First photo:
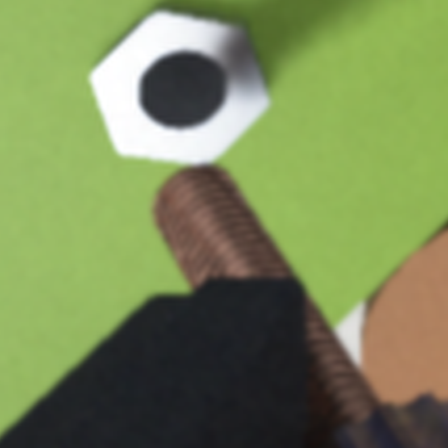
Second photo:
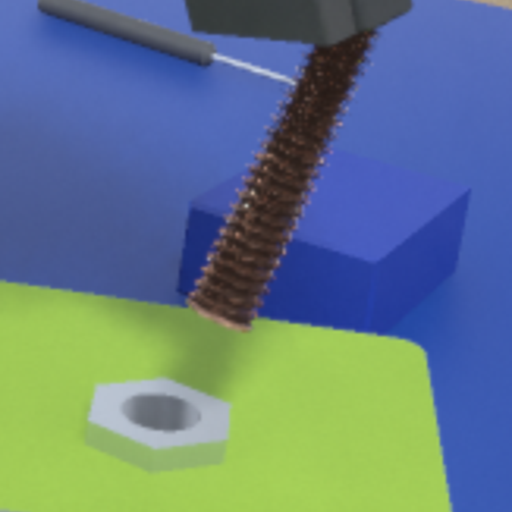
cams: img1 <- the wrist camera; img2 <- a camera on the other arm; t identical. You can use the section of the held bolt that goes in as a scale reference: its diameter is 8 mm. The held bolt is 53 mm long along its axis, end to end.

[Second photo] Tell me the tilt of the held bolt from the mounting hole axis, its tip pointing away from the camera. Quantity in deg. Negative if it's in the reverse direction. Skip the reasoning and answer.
-13
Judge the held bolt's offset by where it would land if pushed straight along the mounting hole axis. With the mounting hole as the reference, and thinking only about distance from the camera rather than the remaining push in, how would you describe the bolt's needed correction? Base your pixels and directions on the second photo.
Further from the camera
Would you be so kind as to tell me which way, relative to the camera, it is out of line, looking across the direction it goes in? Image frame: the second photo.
Toward the camera
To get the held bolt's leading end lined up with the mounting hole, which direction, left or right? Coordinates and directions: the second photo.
Left
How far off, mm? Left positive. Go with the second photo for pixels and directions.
-4.5 mm
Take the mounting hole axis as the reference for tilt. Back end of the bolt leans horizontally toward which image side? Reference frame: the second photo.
Right
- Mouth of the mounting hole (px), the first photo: (182, 90)
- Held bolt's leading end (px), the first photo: (192, 198)
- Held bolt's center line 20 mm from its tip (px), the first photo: (266, 319)
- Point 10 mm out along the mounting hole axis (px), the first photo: (175, 139)
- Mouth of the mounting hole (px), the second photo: (160, 412)
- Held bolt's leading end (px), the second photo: (218, 317)
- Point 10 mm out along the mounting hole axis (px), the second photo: (174, 327)
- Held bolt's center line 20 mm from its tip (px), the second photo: (295, 147)
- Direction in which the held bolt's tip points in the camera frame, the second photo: [-0.41, 0.91, -0.04]
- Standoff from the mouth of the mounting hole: 12.8 mm
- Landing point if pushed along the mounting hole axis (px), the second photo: (200, 426)
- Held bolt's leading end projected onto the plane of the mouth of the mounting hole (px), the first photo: (200, 131)
